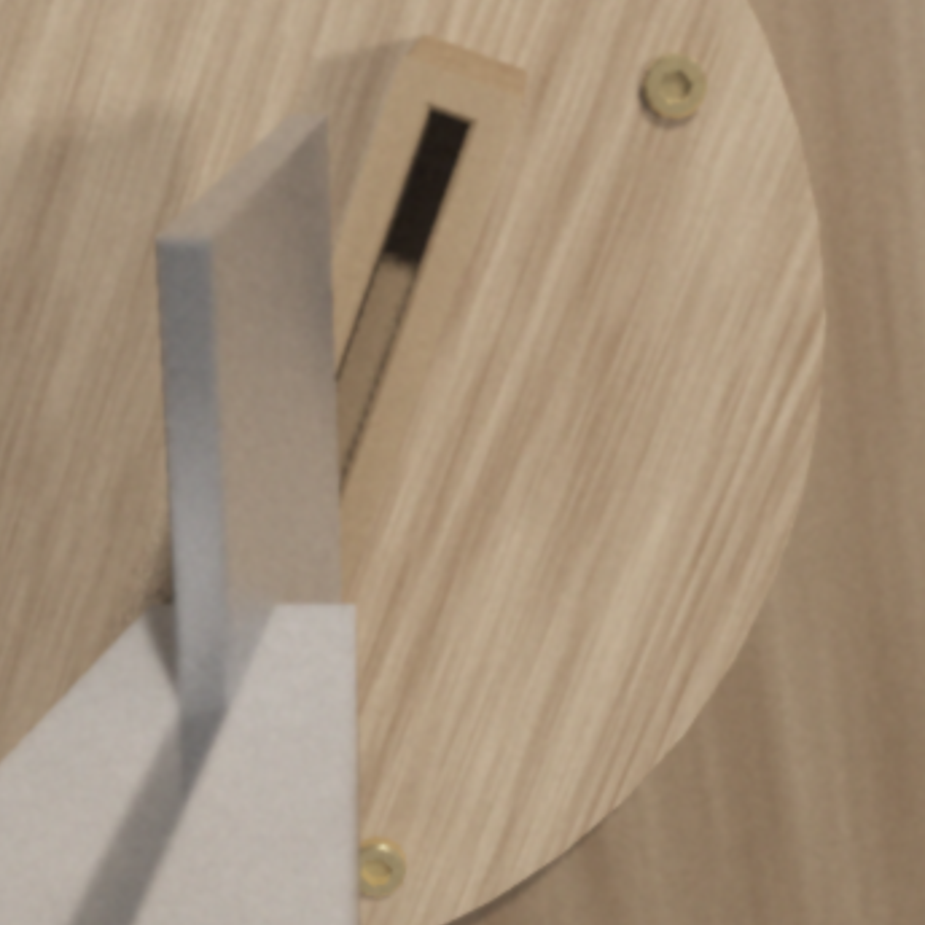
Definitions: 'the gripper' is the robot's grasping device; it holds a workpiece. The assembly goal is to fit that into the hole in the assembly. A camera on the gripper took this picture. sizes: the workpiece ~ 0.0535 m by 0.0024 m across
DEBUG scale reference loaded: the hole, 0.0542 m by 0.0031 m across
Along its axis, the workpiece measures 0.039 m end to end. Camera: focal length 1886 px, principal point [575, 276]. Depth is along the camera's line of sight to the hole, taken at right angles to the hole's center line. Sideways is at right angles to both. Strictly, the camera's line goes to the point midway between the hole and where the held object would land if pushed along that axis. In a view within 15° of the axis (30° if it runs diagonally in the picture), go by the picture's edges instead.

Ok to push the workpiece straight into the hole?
No. Turn the workpiece 20 degrees clockwise, as seen from its tail end. Move the workpiece 1.1 mm to the left and 0.9 mm further from the camera. Then push it straight in.
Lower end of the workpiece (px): [321, 522]
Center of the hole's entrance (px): [324, 471]
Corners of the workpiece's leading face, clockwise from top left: [289, 113], [328, 113], [350, 892], [316, 892]
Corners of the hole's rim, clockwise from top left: [428, 108], [471, 123], [227, 804], [188, 791]
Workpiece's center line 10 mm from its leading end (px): [299, 580]
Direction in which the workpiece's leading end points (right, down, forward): [0.00, -0.22, 0.98]
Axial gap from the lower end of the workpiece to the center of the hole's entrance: 11.6 mm
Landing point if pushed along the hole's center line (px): [343, 465]
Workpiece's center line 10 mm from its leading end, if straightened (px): [299, 580]
